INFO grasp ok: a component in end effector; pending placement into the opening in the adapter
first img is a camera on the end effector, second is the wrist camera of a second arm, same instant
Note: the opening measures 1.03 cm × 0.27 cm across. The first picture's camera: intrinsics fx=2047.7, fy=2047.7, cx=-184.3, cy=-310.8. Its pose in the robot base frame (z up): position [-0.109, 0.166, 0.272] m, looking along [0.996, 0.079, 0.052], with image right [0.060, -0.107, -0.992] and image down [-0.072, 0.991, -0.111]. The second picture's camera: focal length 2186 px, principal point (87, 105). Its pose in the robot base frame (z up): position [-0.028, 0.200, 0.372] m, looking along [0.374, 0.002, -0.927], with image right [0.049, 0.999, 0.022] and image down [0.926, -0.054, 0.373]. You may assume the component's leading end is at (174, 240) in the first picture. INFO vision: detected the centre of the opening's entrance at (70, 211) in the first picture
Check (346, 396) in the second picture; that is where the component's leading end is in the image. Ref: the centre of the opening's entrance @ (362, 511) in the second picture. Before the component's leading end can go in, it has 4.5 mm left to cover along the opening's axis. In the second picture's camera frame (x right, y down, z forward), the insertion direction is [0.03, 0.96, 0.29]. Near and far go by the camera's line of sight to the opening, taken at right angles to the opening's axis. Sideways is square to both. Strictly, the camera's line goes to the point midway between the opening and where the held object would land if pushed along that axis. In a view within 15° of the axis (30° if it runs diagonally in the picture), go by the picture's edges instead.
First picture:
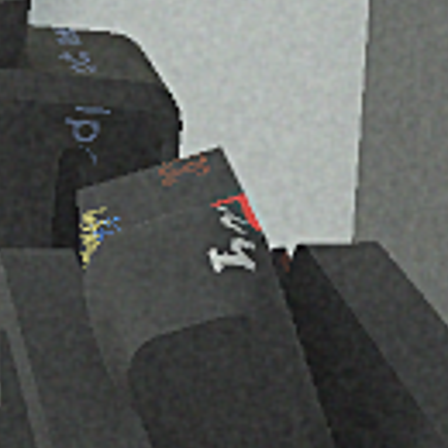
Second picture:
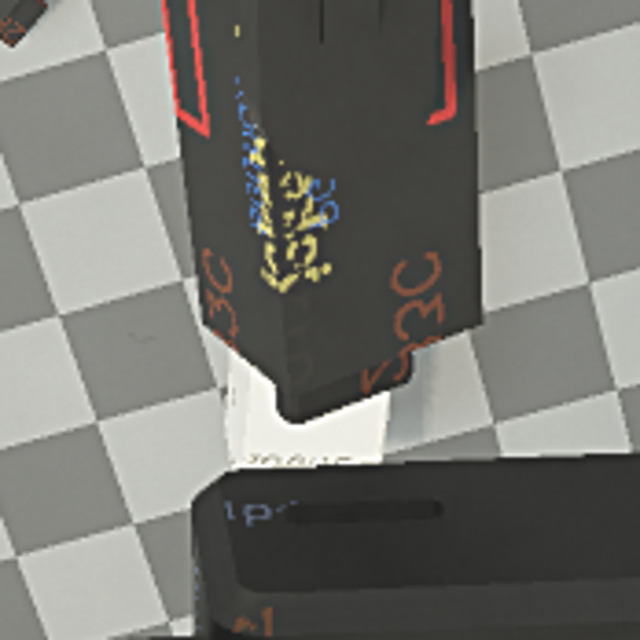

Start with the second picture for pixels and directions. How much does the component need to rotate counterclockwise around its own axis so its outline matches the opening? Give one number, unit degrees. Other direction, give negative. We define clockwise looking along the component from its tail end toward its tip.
-24
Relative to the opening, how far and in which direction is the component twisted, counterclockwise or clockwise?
It's twisted 24° counterclockwise.
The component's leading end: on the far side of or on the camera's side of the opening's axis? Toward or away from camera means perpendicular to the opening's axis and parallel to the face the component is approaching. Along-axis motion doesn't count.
Far side
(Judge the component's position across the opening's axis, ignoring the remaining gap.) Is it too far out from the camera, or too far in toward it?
Too far out from the camera, 7.1 mm.
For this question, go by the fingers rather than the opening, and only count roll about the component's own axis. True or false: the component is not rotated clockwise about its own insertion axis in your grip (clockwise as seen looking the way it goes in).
True
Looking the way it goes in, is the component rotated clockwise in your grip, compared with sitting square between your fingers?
No
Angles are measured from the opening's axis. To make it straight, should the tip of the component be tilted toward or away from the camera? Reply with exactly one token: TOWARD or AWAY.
TOWARD
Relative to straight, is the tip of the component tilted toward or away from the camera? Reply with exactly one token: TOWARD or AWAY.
AWAY
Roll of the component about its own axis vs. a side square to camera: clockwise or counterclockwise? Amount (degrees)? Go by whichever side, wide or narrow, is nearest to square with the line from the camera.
Counterclockwise, 30°
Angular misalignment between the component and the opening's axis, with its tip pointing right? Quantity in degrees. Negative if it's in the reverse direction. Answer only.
4
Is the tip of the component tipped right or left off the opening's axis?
Right
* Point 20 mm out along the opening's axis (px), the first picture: (113, 316)
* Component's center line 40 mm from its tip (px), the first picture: (228, 432)
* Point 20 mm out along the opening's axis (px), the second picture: (364, 208)
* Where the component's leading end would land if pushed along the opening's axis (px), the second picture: (346, 459)
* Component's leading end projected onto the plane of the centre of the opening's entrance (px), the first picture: (162, 219)
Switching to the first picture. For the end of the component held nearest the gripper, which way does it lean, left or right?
left
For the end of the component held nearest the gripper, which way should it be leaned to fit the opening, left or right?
right
